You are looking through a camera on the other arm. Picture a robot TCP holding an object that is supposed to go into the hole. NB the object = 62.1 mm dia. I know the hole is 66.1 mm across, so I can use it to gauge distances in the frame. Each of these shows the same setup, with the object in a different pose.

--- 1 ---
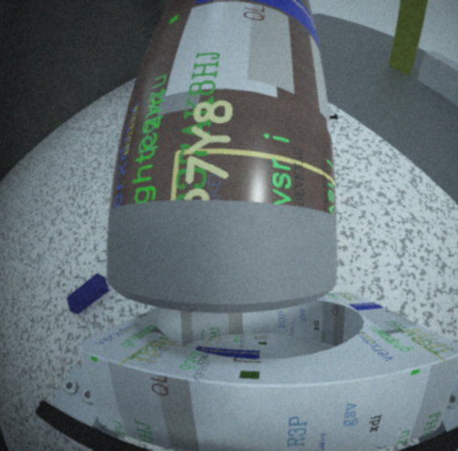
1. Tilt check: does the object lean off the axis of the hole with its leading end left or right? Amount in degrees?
0.0 deg
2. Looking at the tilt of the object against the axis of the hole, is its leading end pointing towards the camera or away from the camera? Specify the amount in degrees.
0.0 deg
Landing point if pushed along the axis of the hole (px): (222,324)
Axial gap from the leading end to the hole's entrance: 11 mm

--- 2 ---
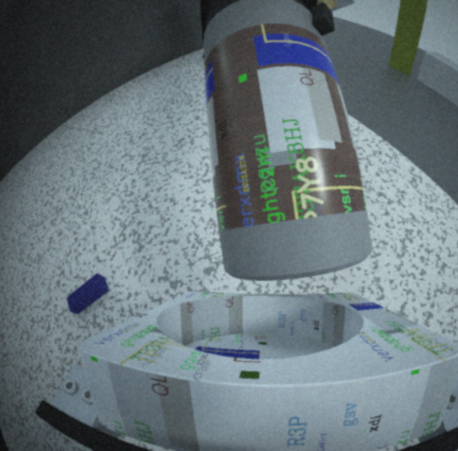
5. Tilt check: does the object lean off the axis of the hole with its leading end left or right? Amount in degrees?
Right, 7.8 deg
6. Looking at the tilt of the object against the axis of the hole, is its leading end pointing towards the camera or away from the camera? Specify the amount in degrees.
Away, 5.6 deg
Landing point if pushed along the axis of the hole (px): (297,300)
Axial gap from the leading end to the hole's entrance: 16 mm
